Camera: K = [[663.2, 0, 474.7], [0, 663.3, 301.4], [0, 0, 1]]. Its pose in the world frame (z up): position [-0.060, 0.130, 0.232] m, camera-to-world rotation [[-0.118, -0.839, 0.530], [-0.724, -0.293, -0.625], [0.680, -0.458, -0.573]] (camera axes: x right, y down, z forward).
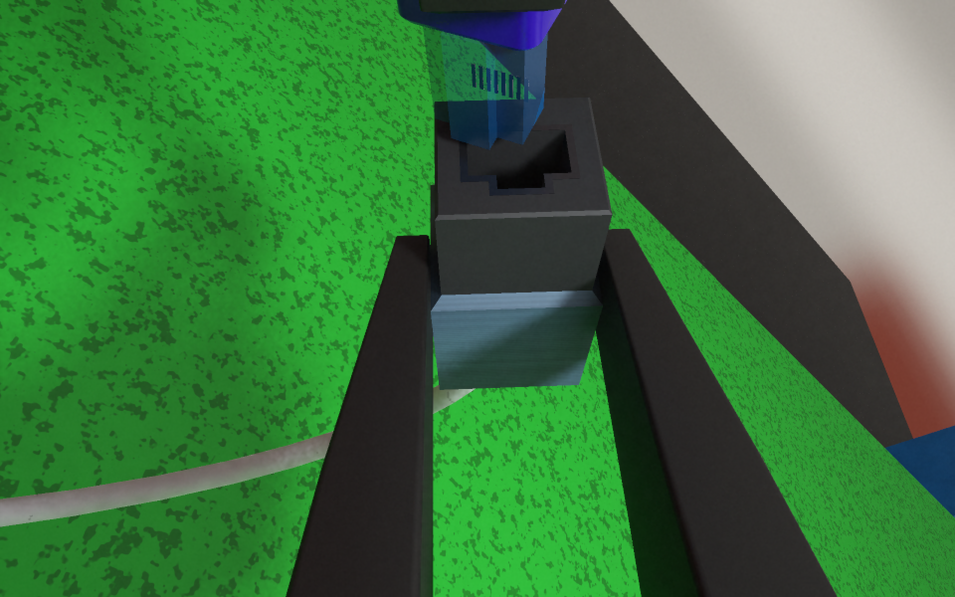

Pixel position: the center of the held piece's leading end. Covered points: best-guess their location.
(489, 114)

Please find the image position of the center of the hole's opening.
(517, 152)

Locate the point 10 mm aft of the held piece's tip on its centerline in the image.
(486, 46)

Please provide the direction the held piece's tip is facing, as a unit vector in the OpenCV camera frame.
[0.05, 0.51, 0.86]

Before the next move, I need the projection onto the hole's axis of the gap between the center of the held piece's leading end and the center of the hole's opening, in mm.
1.6 mm

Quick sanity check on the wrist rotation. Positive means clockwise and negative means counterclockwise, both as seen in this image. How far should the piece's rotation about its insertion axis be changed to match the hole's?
-27°

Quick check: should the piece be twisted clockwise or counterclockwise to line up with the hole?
counterclockwise

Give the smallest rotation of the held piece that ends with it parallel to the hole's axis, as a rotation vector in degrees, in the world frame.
[3, 1, -1]

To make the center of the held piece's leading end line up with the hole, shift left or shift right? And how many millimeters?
Right, 3.7 mm

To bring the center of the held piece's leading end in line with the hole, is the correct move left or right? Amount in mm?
Right, 3.7 mm

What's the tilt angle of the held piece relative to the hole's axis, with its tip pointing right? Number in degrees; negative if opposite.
2

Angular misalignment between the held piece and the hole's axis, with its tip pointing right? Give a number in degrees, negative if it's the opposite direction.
2

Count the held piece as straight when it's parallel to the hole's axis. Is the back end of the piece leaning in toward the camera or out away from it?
toward

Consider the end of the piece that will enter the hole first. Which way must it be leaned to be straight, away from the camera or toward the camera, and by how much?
Toward the camera, 2°

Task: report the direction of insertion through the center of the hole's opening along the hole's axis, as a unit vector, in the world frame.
[0.00, -0.69, -0.73]

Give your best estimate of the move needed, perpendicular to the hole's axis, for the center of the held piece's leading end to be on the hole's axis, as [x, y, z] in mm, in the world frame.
[-5.2, -2.1, 1.9]

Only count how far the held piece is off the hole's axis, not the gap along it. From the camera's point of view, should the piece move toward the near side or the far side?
Toward the near side.
